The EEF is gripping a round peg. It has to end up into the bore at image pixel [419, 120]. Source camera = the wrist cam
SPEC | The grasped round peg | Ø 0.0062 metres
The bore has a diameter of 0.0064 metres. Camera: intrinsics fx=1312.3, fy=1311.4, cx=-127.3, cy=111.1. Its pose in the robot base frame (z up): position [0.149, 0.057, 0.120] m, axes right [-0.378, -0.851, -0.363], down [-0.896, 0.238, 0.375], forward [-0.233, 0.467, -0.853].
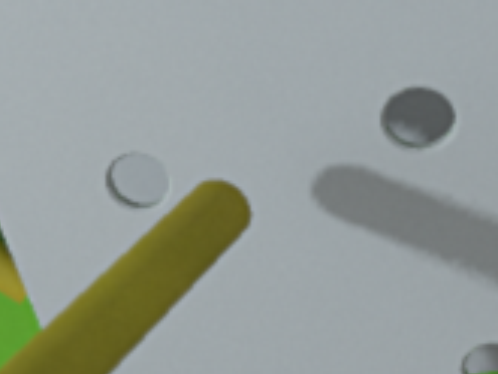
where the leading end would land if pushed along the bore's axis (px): (236, 157)
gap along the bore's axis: 12.1 mm

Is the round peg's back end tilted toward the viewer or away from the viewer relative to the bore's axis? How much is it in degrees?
away, 1 degree

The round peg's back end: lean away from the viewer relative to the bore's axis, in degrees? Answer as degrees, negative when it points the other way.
1
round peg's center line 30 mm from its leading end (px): (68, 359)

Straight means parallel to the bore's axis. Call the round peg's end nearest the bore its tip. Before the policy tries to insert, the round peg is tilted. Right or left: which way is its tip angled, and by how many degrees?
Right, 15 degrees
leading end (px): (220, 209)
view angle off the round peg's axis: 34 degrees

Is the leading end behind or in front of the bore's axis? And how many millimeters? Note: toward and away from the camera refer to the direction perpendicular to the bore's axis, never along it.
behind, 7.2 mm

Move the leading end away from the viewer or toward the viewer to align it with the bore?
toward

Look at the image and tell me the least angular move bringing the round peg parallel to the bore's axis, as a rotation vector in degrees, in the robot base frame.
[14, -5, 0]

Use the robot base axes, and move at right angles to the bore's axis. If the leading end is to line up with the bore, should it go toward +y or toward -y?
-y

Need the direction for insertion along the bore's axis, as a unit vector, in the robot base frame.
[0.00, 0.00, -1.00]

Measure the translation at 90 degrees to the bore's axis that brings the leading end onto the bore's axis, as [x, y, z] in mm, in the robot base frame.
[-0.4, -17.9, 0.0]
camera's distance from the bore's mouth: 13.7 cm
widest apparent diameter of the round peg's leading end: 67 px
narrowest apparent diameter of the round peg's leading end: 54 px
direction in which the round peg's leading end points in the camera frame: [0.59, -0.34, 0.73]
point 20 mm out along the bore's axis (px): (417, 211)
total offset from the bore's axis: 17.9 mm
